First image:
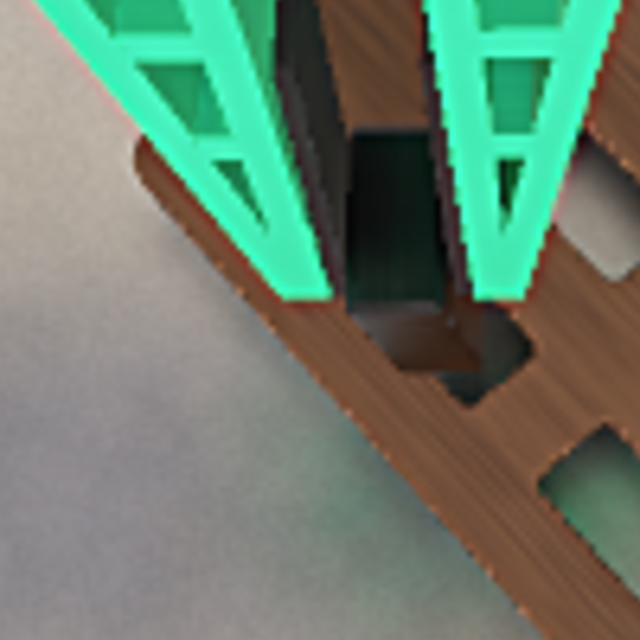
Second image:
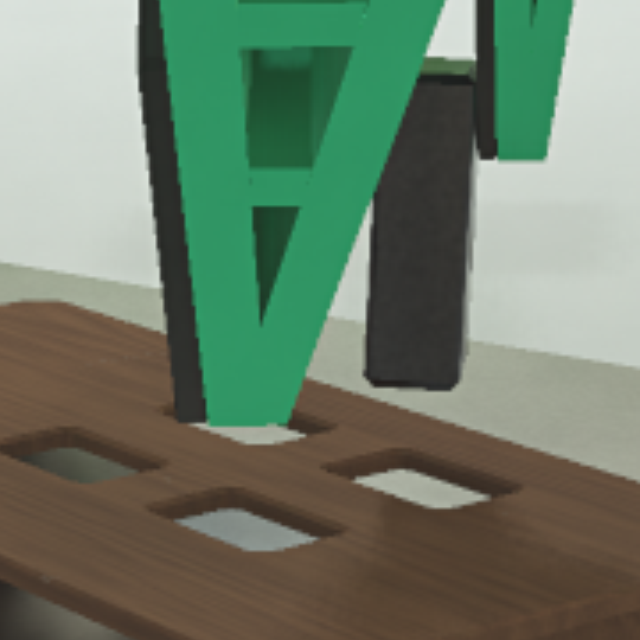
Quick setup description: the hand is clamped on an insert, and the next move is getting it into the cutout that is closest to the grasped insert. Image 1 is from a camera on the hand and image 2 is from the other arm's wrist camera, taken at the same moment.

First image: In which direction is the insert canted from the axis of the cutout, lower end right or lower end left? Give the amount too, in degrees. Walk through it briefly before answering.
Lower end at (442, 290)
20 mm back along its center line: (410, 241)
If it were straight, that would be at (424, 227)
The difference has a component of 17.0 px left
At about 10.89 px/mm, that's 17.0 / 10.89 = 1.6 mm
Its top leans asin(1.6 / 20) = 5° that way, so its lower end points right
Final answer: right, 5 deg
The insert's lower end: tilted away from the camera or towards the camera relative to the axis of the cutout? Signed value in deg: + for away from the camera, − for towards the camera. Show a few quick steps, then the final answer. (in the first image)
Lower end at (442, 290)
20 mm back along its center line: (410, 241)
If it were straight, that would be at (424, 227)
The difference has a component of 9.7 px towards the camera
At about 10.3 px/mm, that's 9.7 / 10.3 = 0.9 mm
Its top leans asin(0.9 / 20) = 3° that way, so its lower end points away from the camera
Final answer: 3
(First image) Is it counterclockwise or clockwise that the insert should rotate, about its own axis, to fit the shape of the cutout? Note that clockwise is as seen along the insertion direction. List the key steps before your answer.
Across its lower end, its midline runs from (407, 290) to (477, 289)
Matched to the cutout, that would run from (415, 313) to (468, 266)
So it's rolled about 42° clockwise
Final answer: counterclockwise
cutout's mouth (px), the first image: (446, 314)
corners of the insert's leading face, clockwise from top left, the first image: (407, 216), (477, 214), (476, 364), (406, 366)
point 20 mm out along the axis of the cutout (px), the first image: (430, 257)
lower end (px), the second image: (416, 373)
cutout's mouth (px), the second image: (420, 477)
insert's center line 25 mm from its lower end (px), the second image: (429, 108)
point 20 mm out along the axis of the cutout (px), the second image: (417, 271)
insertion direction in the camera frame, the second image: [0.03, 0.96, 0.29]
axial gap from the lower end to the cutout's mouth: 10.0 mm
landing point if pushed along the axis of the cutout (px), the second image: (417, 476)
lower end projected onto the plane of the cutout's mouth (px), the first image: (449, 317)
